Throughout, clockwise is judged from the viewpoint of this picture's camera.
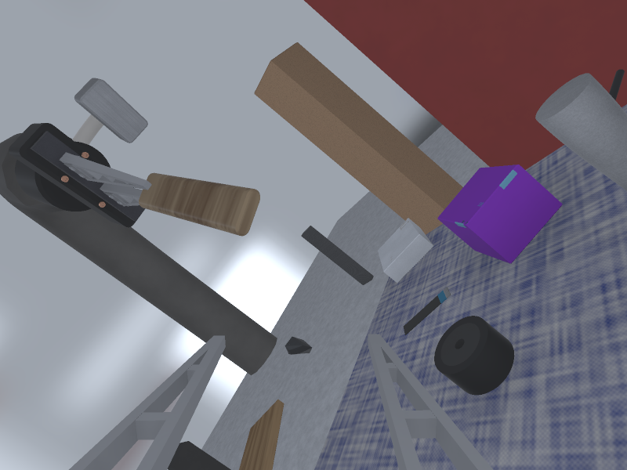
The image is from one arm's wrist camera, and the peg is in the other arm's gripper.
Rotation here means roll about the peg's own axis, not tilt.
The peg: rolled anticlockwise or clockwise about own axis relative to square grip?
anticlockwise
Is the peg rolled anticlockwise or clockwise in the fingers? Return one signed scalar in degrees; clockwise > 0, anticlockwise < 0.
-16.2
